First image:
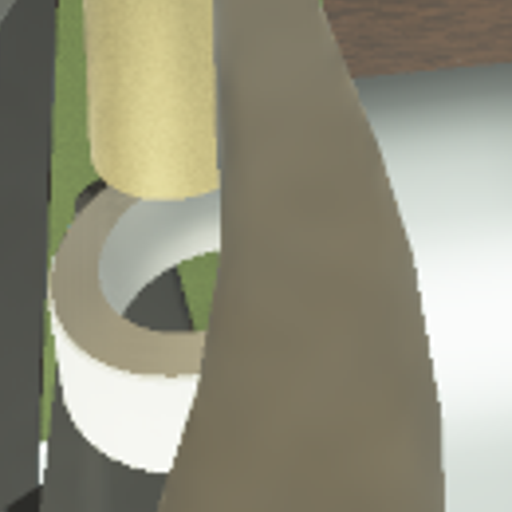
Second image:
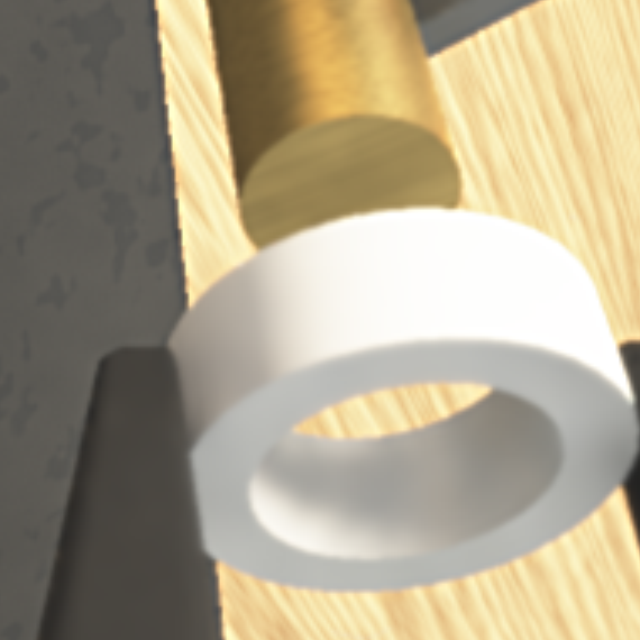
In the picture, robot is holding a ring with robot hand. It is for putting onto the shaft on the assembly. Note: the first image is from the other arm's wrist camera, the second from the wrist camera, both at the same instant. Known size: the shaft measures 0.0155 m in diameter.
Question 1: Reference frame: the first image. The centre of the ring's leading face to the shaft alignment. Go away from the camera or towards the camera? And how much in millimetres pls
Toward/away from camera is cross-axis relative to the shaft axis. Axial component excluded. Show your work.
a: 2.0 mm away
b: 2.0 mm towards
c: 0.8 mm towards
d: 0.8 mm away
The first image: leading end at [204, 244], shaft at [179, 136]
The second image: leading end at [377, 352], shaft at [350, 199]
Let g be the gap along the axis, d the offset away from the first image's camera, and s the offset to the right in the first image
s ≈ 2.0 mm
In the first image it looks 9.3 mm out along the axis: 0.8 g - 0.6 d + 0.01 s = 9.3
In the second image it looks -0.5 mm across the axis (right is positive): -0.99 d + 0.15 s = -0.5
Solving: g = 12.2 mm, d = 0.8 mm
Answer: c
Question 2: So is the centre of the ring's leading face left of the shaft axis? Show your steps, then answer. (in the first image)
Leading end at [204, 244], shaft at [179, 136]
Gap along the axis ≈ 12.3 mm
Pushed straight on, it lands at [201, 128]
Its miss has a component of 22.6 px right
Scale that way ≈ 11.36 px/mm
Offset = 22.6 / 11.36 = 2.0 mm
Answer: no
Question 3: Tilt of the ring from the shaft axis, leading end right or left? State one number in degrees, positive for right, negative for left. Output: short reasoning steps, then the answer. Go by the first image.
Leading end at [204, 244]
10 mm back along its center line: [215, 333]
If it were straight, that would be at [206, 335]
The difference has a component of 8.8 px right
At about 10.82 px/mm, that's 8.8 / 10.82 = 0.8 mm
Its tail end leans asin(0.8 / 10) = 5° that way, so its leading end points left
Answer: -5
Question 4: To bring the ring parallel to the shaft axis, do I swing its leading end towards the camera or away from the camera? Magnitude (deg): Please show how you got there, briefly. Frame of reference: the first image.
Leading end at [204, 244]
10 mm back along its center line: [215, 333]
If it were straight, that would be at [206, 335]
The difference has a component of 0.7 px away from the camera
At about 8.73 px/mm, that's 0.7 / 8.73 = 0.1 mm
Its tail end leans asin(0.1 / 10) = 1° that way, so its leading end points towards the camera
Answer: away, 1°
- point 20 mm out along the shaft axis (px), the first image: [184, 325]
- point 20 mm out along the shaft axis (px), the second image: [402, 424]
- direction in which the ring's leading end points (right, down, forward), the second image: [-0.06, -0.74, 0.67]
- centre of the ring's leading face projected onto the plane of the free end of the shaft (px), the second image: [348, 222]
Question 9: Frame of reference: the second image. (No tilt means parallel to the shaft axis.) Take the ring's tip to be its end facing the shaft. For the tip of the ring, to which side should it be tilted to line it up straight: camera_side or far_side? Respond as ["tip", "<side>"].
["tip", "far_side"]
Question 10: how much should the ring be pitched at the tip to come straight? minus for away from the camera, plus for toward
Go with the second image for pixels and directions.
-5°
